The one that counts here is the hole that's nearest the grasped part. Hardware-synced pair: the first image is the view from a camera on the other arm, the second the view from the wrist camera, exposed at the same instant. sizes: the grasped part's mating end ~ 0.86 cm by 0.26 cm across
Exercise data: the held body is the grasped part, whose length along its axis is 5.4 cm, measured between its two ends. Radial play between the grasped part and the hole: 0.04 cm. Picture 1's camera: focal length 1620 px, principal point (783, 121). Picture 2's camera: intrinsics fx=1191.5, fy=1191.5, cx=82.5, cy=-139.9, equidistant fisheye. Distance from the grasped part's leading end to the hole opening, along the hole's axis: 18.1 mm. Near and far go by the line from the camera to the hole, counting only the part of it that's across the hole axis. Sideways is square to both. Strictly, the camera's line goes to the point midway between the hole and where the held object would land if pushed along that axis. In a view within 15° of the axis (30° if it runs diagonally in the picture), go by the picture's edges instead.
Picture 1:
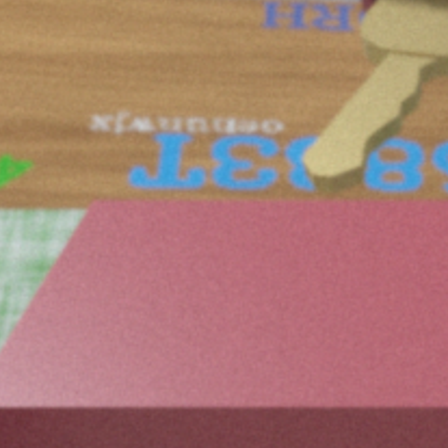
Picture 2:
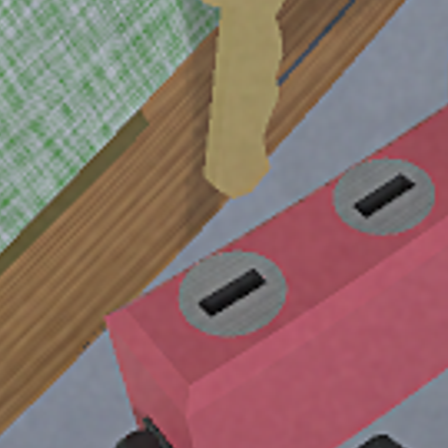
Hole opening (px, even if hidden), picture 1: (255, 268)
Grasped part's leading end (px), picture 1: (323, 183)
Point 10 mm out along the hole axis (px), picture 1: (278, 217)
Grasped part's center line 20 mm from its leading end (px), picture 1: (391, 99)
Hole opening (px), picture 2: (232, 292)
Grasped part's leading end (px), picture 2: (236, 189)
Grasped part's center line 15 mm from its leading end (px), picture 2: (248, 94)
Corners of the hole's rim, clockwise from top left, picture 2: (196, 302), (253, 268), (267, 282), (210, 318)
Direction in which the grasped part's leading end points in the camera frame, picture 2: [-0.02, 0.90, 0.43]
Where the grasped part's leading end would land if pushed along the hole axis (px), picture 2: (249, 277)
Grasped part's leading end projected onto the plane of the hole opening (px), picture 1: (286, 273)
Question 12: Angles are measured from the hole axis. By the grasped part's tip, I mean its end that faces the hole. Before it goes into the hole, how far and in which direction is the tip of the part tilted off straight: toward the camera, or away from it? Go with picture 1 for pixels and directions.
7° away from the camera
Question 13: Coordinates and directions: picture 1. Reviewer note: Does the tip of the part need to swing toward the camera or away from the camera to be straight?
The tip needs to swing 7° toward the camera.
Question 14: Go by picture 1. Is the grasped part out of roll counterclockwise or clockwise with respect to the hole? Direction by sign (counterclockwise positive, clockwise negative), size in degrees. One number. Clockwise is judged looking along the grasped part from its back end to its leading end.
-2
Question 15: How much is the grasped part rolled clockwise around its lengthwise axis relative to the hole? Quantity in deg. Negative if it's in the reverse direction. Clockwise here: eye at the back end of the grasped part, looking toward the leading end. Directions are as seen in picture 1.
2
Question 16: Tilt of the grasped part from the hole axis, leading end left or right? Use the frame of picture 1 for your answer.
Left
